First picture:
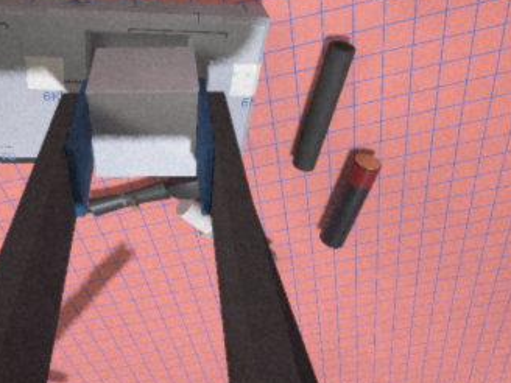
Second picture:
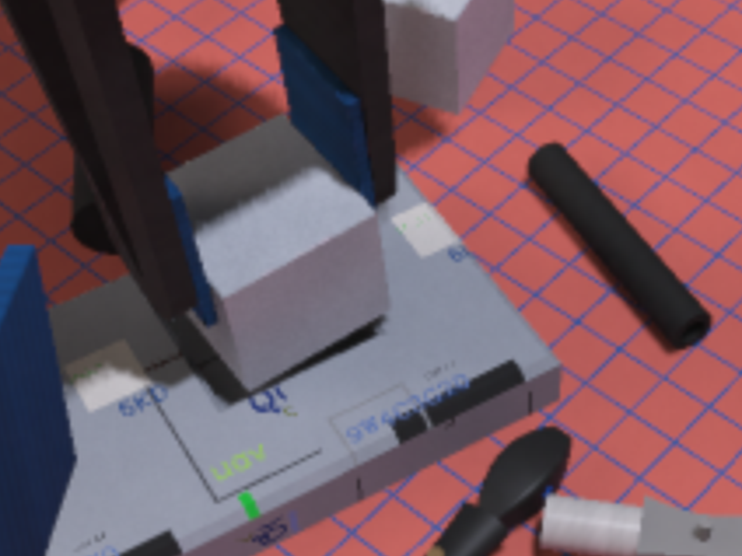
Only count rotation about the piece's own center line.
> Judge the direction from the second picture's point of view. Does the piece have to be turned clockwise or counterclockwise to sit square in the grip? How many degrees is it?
0 degrees
